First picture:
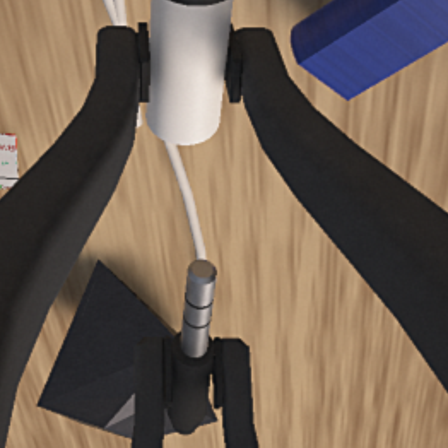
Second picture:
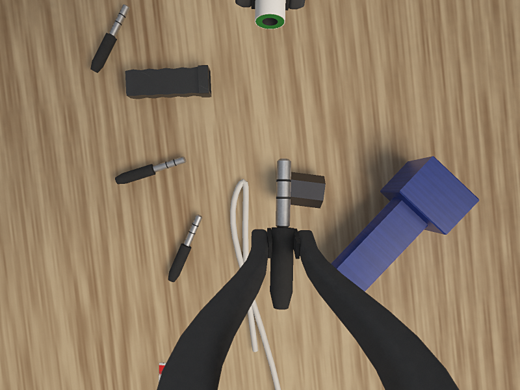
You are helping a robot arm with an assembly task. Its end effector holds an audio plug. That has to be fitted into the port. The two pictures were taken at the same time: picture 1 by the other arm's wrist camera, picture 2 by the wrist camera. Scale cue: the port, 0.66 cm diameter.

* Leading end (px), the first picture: (202, 269)
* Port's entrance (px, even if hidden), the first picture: (182, 117)
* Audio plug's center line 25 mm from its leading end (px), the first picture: (194, 334)
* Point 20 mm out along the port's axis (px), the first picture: (176, 192)
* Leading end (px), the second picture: (284, 159)
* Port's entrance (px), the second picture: (270, 21)
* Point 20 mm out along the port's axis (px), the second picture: (269, 69)
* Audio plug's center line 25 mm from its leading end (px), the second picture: (282, 216)
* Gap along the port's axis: 56.3 mm
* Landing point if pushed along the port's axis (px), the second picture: (286, 32)
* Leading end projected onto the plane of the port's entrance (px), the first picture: (223, 80)
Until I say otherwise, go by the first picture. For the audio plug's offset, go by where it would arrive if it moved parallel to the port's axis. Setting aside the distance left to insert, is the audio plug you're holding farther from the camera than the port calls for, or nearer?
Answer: Farther
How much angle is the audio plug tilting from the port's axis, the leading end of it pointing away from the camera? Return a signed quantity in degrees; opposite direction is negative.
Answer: 0
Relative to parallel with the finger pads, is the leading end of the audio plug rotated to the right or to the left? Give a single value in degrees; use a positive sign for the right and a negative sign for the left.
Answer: 0
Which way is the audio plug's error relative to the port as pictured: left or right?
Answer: Right
